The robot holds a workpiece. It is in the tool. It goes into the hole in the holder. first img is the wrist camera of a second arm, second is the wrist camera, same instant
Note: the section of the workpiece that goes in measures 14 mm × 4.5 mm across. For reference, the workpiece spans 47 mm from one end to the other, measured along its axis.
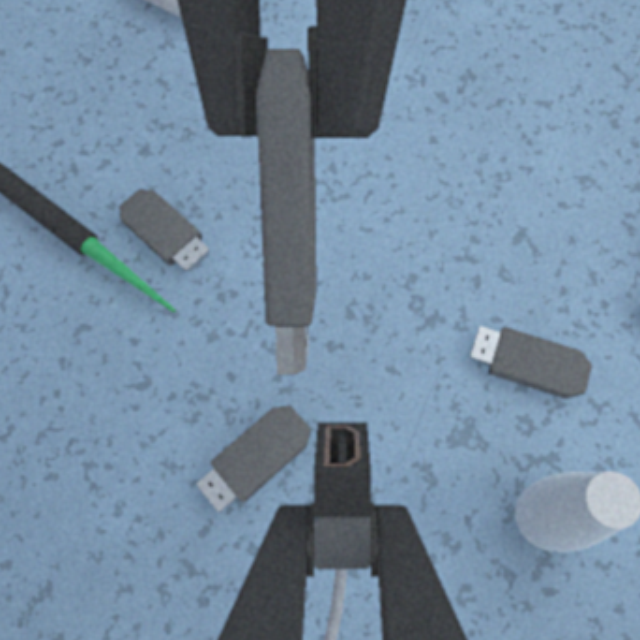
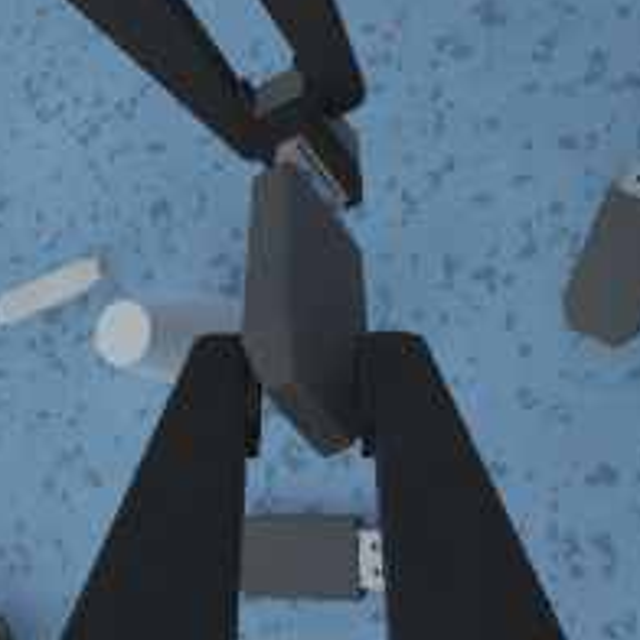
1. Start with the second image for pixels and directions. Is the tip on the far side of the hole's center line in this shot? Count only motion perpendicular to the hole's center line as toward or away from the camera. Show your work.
The second image: tip at (307, 180), hole at (308, 176)
The first image: tip at (294, 359), hole at (342, 444)
Let g be the gap along the axis, d the offset away from the second image's camera, and s the offset to the right in the second image
s ≈ -0.1 mm
In the second image it looks 0.6 mm out along the axis: 0.57 g + 0.82 d = 0.6
In the first image it looks 14.2 mm out along the axis: 0.87 g + 0.42 d + 0.26 s = 14.2
Solving: g = 24.1 mm, d = -16.0 mm
So: no
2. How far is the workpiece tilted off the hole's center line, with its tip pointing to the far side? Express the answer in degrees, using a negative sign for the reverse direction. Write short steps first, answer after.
If it were straight, the workpiece would be seen about 35° from end-on
It's seen about 35° from end-on
Its rear end leans 35 - 35 = 0°
So: 0
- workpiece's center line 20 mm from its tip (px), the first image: (291, 242)
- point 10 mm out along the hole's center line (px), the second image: (308, 209)
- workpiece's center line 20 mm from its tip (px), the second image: (308, 264)
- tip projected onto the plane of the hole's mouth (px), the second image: (306, 101)
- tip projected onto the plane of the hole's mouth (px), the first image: (297, 481)
